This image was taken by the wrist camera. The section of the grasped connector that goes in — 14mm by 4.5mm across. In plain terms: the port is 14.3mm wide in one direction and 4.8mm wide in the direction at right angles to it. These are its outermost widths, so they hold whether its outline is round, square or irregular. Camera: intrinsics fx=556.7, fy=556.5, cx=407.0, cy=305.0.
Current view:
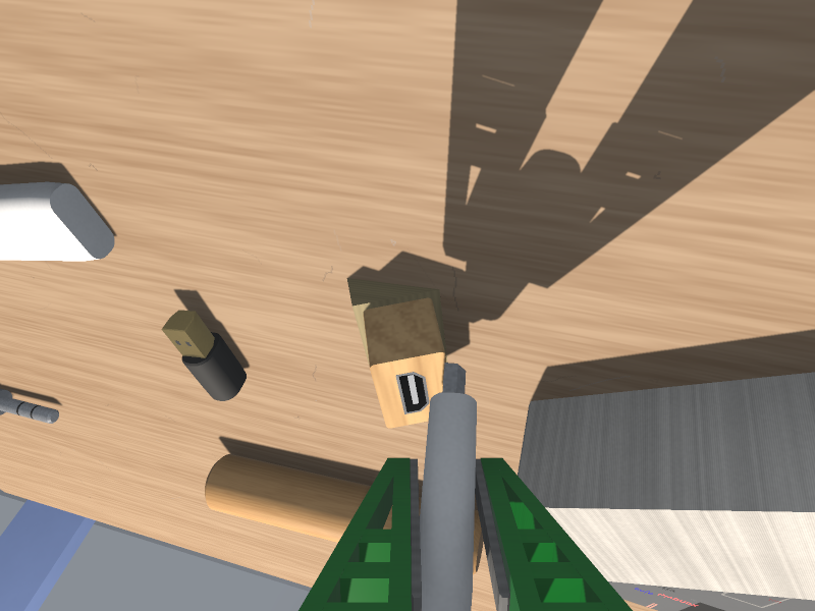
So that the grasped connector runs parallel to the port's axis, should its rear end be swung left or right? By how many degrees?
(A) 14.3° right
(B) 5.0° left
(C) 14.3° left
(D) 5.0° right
A
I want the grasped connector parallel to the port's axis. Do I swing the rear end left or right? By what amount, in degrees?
right, 14.3°
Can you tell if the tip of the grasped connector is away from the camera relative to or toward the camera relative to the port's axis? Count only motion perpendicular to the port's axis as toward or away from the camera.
toward
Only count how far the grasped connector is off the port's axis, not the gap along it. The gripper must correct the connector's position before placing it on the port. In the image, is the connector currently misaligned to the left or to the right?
To the right
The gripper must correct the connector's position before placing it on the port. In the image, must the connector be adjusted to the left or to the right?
To the left
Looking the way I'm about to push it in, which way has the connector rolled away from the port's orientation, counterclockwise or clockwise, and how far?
Clockwise, 6.8°.
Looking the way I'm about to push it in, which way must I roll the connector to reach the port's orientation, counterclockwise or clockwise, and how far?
Counterclockwise, 6.8°.
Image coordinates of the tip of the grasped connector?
(453, 381)
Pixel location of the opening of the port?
(413, 393)
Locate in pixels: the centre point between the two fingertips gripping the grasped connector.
(444, 468)
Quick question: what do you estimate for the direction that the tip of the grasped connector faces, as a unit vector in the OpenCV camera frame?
[0.10, -0.74, 0.66]
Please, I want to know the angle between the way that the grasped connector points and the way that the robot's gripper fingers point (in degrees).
31.1°
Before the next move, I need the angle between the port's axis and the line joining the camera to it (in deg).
56.0°
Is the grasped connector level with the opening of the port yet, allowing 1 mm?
yes
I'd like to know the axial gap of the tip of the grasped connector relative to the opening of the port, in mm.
1 mm
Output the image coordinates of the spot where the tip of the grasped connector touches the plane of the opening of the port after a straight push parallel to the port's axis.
(452, 378)
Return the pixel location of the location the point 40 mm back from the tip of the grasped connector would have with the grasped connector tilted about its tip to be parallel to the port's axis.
(501, 576)
